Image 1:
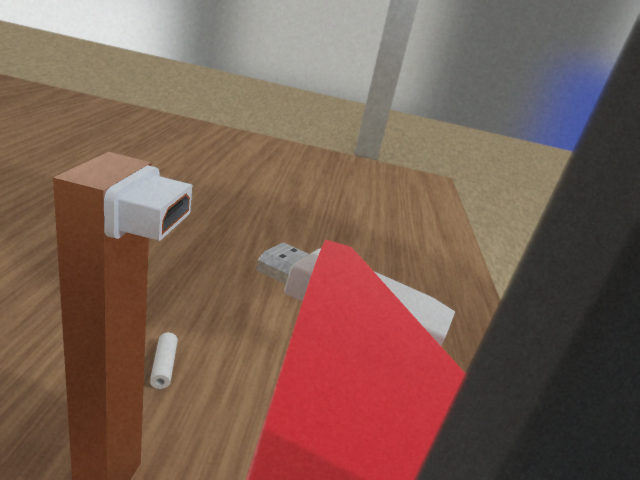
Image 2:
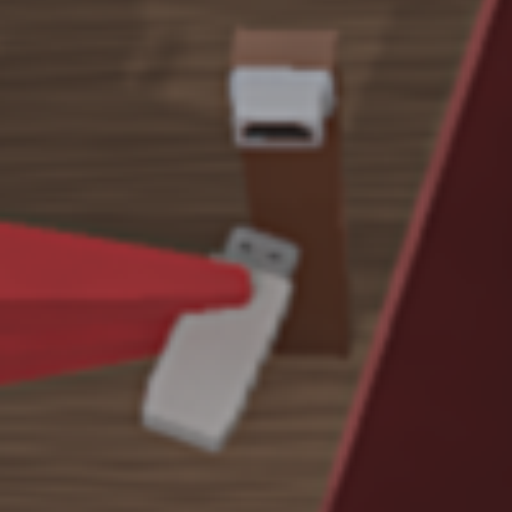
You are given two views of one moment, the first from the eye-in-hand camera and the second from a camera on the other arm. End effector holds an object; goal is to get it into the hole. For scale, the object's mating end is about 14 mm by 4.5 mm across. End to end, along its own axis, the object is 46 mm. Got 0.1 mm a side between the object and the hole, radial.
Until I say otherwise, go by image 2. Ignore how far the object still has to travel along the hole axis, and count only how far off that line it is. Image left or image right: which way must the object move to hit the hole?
Image left

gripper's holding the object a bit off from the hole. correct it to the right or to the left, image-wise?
to the left

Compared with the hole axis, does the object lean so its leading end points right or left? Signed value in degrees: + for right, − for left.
15

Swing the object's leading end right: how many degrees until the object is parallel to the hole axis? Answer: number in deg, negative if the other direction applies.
-15

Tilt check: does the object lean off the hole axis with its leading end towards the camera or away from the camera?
towards

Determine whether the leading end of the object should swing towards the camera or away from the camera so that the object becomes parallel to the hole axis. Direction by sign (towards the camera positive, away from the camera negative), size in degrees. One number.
-5

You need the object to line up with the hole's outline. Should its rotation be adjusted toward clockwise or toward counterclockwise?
It should be adjusted toward counterclockwise.

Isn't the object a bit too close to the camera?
No

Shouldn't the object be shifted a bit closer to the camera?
Yes
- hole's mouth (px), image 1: (176, 211)
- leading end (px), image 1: (271, 254)
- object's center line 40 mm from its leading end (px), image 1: (421, 323)
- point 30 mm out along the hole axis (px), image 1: (293, 241)
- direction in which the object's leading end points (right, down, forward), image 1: [-0.88, -0.39, 0.27]
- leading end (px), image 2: (267, 240)
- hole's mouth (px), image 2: (277, 131)
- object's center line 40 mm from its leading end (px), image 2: (192, 406)
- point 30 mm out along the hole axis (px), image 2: (262, 245)
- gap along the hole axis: 25.1 mm
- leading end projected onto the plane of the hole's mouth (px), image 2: (279, 147)
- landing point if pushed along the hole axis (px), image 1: (175, 229)

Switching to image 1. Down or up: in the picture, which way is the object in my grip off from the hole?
down
